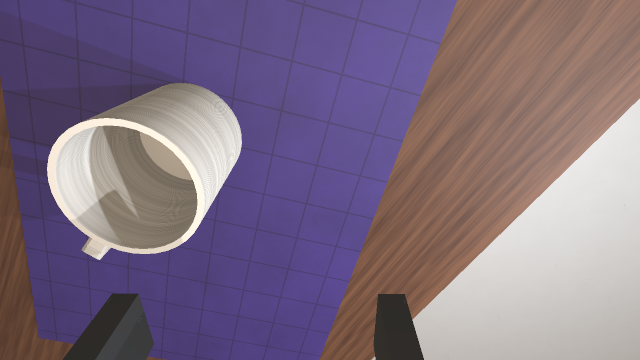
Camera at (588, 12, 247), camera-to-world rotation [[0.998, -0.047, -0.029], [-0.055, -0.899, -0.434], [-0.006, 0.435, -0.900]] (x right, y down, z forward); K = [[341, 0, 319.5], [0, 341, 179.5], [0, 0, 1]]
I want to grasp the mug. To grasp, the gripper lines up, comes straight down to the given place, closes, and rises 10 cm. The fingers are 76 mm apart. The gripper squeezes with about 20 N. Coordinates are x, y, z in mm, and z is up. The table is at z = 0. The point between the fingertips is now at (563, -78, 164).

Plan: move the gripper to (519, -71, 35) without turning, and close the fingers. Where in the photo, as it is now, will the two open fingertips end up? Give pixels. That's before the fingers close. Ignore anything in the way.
(169, 158) and (282, 158)

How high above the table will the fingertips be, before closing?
35 mm

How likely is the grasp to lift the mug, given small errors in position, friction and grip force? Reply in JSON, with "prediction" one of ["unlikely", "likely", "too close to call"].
{"prediction": "likely"}
